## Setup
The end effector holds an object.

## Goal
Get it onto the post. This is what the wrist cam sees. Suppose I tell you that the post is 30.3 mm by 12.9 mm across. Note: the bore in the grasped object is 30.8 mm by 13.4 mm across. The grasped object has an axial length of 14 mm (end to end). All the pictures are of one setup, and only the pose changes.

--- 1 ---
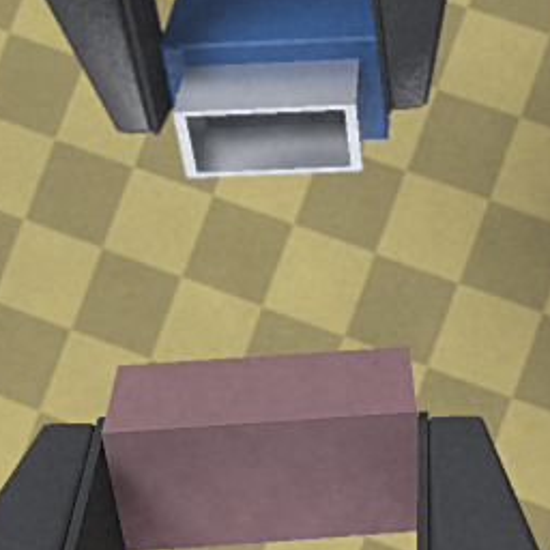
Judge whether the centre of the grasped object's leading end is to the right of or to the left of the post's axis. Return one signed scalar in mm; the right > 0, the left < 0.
5.9
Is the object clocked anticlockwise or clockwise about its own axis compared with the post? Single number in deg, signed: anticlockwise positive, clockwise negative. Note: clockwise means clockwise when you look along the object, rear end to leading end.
-1
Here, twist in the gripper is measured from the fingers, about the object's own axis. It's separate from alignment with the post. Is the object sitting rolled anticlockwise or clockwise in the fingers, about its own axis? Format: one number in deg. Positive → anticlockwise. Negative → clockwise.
0
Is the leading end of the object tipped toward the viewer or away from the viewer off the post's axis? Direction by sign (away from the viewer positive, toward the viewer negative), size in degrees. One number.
11
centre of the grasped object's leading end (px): (271, 413)

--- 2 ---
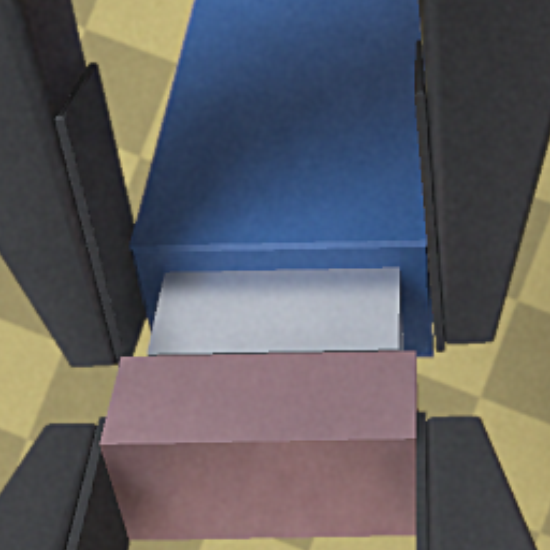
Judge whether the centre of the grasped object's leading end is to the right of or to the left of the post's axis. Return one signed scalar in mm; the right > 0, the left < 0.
0.0
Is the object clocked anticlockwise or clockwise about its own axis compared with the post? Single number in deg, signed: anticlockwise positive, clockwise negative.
0
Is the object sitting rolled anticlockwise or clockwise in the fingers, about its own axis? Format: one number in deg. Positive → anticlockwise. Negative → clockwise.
0
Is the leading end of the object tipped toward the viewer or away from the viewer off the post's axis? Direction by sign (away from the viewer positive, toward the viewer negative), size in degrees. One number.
0
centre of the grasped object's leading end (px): (276, 402)

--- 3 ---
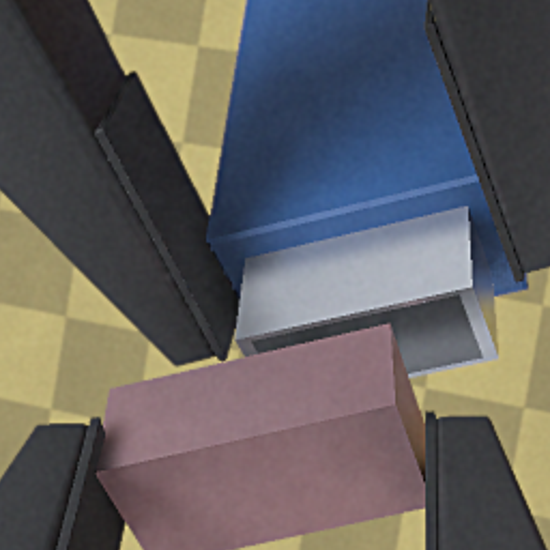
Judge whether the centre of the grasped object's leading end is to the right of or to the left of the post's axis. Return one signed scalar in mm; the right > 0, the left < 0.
-11.4
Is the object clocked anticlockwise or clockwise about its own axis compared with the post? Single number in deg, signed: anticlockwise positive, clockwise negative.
-3
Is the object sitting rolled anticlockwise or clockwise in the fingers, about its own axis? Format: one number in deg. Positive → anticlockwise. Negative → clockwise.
12
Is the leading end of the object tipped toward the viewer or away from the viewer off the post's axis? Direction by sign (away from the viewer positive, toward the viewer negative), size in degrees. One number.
5
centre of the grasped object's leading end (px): (271, 405)

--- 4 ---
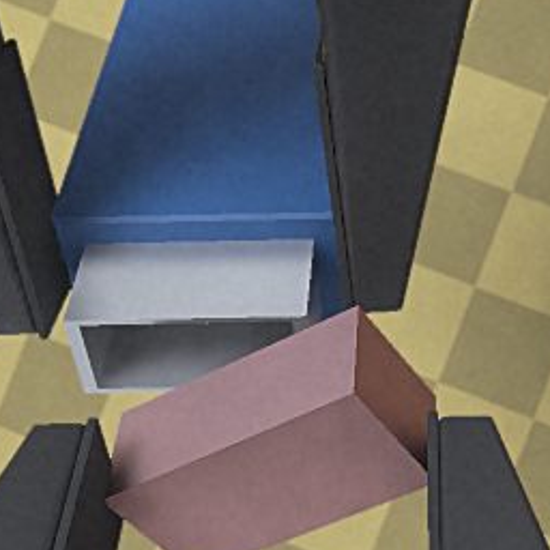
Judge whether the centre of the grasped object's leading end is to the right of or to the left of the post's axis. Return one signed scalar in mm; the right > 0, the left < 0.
11.3
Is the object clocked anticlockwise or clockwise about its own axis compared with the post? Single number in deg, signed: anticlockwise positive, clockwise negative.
29
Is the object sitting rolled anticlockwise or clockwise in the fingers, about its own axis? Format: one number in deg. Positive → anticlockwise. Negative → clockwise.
29
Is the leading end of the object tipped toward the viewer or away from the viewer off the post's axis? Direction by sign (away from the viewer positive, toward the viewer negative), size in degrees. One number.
0
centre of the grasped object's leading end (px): (278, 402)

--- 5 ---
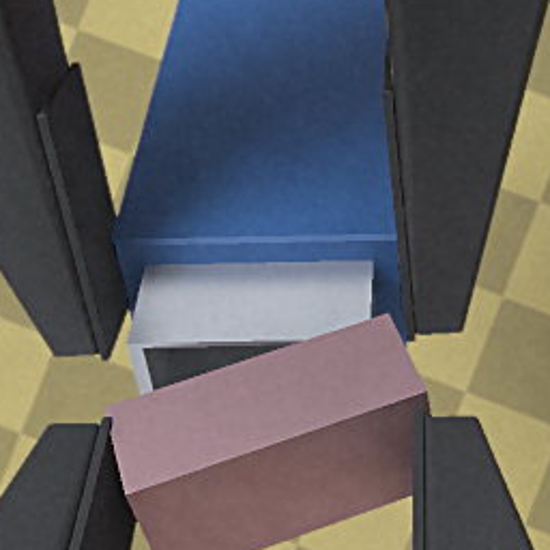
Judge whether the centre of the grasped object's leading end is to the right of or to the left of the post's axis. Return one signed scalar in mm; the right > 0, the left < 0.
1.6
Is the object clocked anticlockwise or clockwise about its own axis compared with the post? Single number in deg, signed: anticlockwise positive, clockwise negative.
5
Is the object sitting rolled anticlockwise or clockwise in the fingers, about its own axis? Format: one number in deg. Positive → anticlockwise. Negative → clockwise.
5
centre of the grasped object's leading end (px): (263, 405)
